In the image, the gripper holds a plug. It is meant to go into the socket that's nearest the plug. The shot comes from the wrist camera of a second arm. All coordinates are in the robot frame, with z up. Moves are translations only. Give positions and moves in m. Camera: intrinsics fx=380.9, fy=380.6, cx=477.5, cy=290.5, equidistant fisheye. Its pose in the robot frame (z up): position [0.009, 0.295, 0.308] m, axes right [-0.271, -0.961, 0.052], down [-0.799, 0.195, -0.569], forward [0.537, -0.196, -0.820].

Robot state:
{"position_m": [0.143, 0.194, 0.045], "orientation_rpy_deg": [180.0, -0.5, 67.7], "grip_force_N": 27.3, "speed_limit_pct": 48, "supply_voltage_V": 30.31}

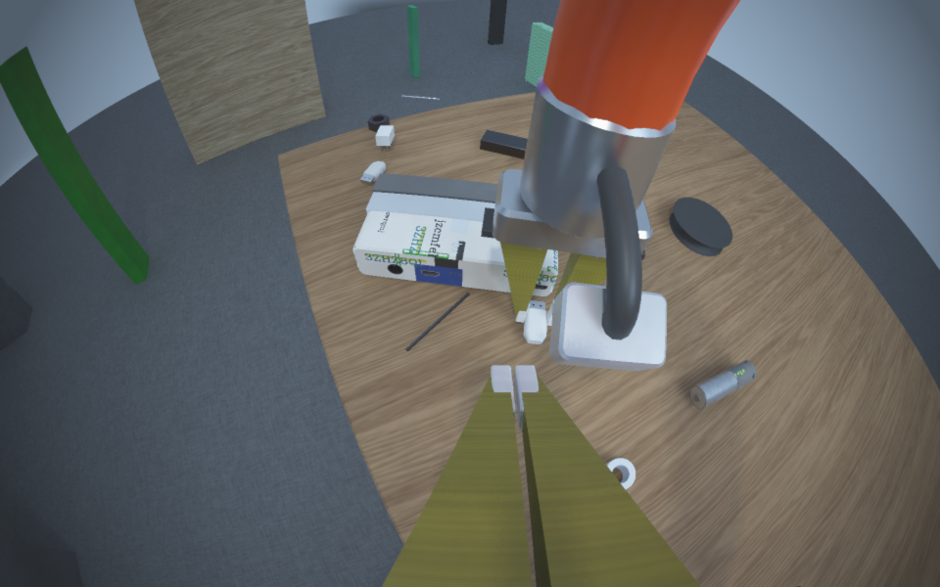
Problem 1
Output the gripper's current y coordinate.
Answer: 0.194
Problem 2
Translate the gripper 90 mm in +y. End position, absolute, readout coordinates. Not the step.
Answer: [0.143, 0.284, 0.045]
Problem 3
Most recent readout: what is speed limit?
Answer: 48%
